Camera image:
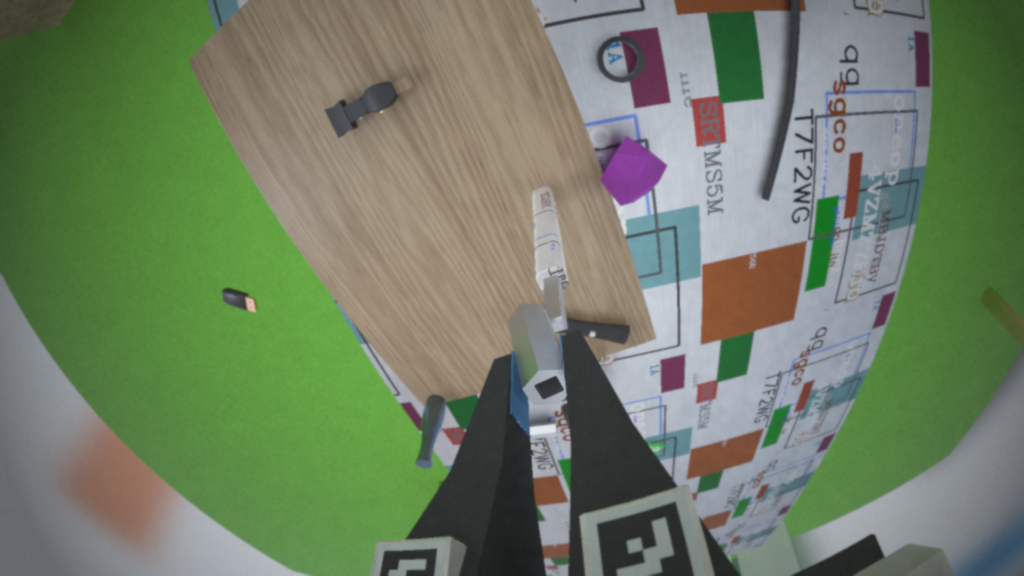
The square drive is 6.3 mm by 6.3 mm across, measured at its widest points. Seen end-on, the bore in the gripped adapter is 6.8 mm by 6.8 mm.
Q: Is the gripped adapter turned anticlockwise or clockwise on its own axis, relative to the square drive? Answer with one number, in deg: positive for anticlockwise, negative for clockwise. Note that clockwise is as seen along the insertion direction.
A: 2
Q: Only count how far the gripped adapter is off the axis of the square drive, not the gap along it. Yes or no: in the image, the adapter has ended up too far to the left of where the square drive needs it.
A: Yes
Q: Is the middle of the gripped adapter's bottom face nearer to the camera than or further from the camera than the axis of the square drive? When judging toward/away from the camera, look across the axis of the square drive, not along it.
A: Nearer
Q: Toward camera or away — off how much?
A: 6.0 mm toward the camera.
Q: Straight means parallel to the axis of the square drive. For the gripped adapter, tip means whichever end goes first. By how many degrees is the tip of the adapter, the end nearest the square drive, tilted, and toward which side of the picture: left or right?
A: 10° to the left
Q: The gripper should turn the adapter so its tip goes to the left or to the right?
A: So the tip goes to the right.
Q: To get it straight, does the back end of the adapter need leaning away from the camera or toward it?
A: Away from the camera
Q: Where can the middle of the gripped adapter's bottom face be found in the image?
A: (528, 319)
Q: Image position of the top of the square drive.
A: (556, 326)
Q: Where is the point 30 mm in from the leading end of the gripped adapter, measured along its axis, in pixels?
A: (546, 377)
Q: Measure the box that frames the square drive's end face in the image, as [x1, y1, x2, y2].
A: [547, 319, 566, 334]
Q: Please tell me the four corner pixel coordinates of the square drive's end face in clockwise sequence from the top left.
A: (547, 323), (561, 319), (566, 329), (552, 334)
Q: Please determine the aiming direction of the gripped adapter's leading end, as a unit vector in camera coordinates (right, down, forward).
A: [-0.15, -0.46, 0.88]
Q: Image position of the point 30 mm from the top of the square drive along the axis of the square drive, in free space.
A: (562, 390)
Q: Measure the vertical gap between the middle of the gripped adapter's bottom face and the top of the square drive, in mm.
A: 2.7 mm
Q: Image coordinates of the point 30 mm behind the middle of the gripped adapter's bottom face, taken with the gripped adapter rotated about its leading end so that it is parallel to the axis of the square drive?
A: (529, 385)
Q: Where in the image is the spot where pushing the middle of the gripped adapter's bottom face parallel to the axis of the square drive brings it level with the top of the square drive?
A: (528, 315)
